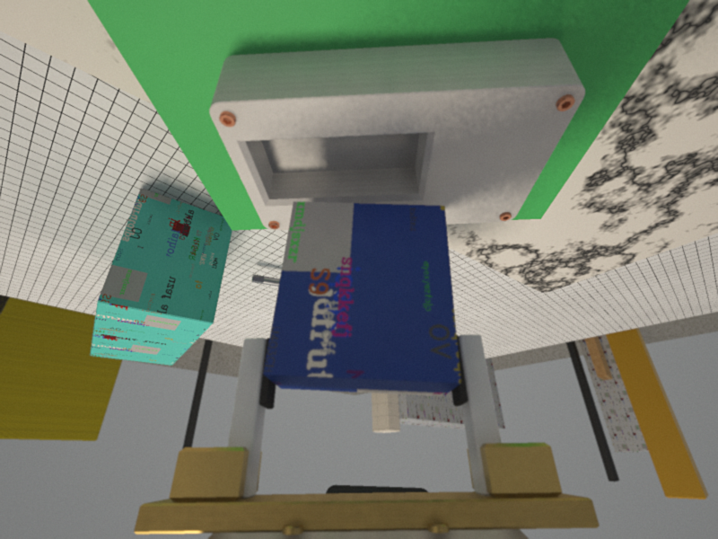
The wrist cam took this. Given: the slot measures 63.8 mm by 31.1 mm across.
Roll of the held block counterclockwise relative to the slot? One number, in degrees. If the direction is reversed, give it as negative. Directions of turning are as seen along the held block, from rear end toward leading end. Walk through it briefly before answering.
Across its leading end, its midline runs from (298, 220) to (438, 224)
Matched to the slot, that would run from (299, 221) to (439, 223)
So it's rolled about 2° clockwise
So: -2
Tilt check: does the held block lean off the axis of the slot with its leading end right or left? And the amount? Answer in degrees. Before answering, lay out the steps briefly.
Leading end at (368, 222)
50 mm back along its center line: (363, 345)
If it were straight, that would be at (372, 345)
The difference has a component of 8.8 px left
At about 3.02 px/mm, that's 8.8 / 3.02 = 2.9 mm
Its rear end leans asin(2.9 / 50) = 3° that way, so its leading end points right
So: 3° right
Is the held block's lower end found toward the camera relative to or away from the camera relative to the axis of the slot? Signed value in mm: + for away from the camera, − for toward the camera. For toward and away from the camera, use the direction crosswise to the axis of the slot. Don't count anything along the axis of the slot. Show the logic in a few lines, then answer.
Leading end at (368, 222), slot at (339, 173)
Gap along the axis ≈ 13.3 mm
Pushed straight in, it lands at (367, 196)
Its miss has a component of 23.2 px away from the camera
Scale that way ≈ 1.73 px/mm
Offset = 23.2 / 1.73 = 13.4 mm
So: 13.4
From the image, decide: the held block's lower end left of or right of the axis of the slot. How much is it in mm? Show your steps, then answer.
Leading end at (368, 222), slot at (339, 173)
Gap along the axis ≈ 13.3 mm
Pushed straight in, it lands at (367, 196)
Its miss has a component of 27.4 px right
Scale that way ≈ 2.49 px/mm
Offset = 27.4 / 2.49 = 11.0 mm
So: 11.0 mm right
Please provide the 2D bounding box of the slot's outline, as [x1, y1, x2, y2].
[244, 136, 428, 203]
